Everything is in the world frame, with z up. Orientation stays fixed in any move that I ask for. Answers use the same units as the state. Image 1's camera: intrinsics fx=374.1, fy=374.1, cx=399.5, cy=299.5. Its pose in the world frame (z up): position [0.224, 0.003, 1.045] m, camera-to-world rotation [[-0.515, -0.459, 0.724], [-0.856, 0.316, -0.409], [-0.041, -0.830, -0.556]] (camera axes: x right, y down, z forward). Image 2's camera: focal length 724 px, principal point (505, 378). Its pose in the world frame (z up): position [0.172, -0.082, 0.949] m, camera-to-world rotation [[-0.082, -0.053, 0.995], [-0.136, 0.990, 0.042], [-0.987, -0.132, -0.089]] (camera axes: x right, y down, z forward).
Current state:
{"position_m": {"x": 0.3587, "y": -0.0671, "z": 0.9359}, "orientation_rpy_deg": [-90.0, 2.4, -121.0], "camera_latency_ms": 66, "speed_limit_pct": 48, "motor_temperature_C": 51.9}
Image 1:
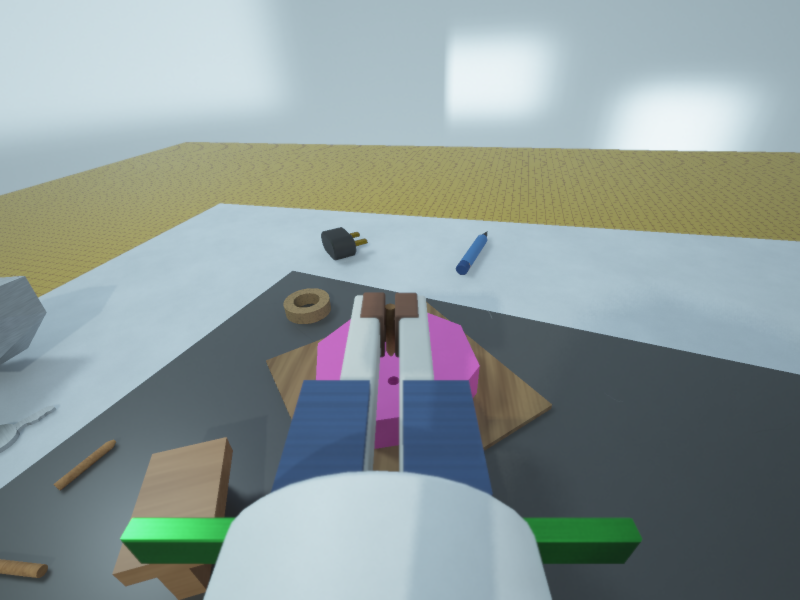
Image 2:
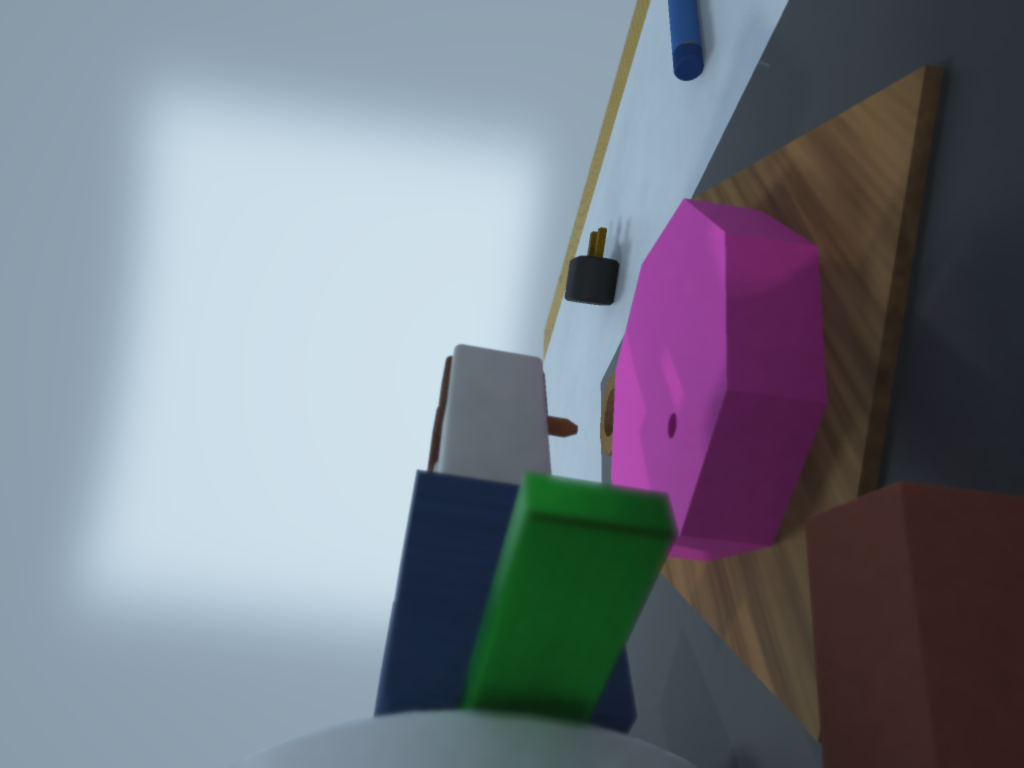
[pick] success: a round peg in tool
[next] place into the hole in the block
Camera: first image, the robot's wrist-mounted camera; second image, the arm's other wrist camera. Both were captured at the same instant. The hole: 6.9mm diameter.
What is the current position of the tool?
{"x": 0.3587, "y": -0.0671, "z": 0.9359}
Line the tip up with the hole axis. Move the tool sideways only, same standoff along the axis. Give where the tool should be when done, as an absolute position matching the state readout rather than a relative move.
{"x": 0.3653, "y": -0.0709, "z": 0.9359}
